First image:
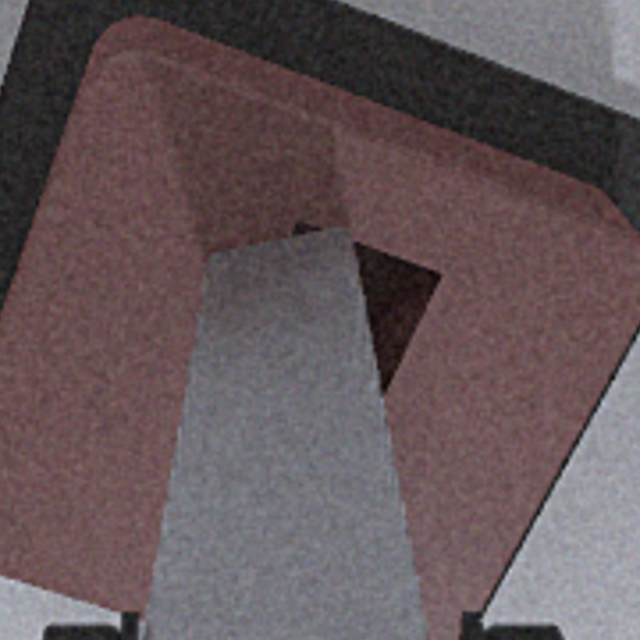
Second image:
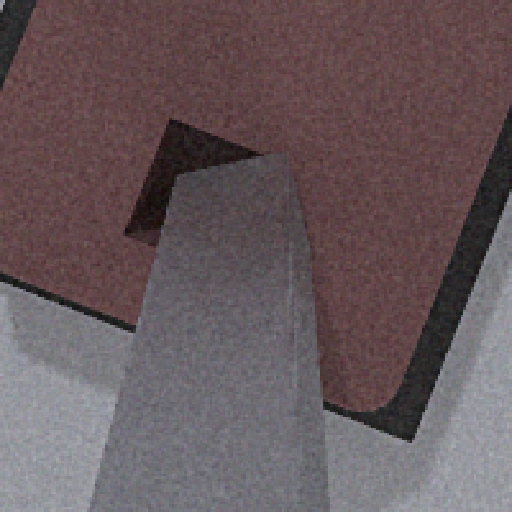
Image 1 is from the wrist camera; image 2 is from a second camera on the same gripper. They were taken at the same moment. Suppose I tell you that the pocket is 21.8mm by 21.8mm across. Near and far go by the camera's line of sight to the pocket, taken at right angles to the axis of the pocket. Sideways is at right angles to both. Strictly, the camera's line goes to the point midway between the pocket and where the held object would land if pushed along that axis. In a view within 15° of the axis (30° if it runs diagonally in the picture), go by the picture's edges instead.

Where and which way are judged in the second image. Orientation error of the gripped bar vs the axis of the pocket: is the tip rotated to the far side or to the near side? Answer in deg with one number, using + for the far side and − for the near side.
-3.7
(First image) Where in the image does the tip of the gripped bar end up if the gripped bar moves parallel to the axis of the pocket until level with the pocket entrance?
[289, 301]
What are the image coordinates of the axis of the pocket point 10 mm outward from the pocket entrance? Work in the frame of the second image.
[197, 215]
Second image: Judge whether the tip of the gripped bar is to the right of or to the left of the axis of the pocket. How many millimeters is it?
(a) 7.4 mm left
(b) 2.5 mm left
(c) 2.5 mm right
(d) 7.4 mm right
d
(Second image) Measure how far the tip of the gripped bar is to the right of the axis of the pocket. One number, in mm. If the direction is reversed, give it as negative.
7.4
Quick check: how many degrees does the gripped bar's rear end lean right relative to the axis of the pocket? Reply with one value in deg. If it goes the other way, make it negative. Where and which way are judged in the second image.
5.3
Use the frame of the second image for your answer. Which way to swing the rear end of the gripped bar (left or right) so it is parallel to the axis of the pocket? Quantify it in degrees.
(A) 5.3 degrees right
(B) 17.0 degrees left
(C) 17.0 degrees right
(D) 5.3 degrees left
D
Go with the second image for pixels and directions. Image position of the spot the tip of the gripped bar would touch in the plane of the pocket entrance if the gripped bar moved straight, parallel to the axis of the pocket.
[244, 213]
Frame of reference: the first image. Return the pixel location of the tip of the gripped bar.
[291, 309]
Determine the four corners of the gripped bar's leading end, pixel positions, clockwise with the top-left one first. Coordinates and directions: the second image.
[172, 176], [288, 149], [312, 260], [198, 286]
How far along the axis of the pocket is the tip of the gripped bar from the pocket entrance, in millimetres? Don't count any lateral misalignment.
3.2 mm
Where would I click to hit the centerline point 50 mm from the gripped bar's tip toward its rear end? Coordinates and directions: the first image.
[295, 438]
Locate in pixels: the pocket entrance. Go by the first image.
[339, 316]
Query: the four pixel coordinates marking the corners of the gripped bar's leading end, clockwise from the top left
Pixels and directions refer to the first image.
[204, 254], [349, 224], [376, 363], [235, 391]
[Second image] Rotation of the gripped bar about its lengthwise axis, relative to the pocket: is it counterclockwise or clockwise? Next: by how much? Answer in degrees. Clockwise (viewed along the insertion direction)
Counterclockwise, 33.7 degrees
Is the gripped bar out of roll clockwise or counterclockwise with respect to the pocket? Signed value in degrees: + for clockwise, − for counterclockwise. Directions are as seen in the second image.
-33.7
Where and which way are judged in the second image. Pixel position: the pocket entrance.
[204, 199]
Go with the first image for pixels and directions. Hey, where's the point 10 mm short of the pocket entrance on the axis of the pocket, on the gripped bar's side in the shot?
[346, 344]
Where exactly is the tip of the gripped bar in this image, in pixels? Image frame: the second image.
[243, 218]
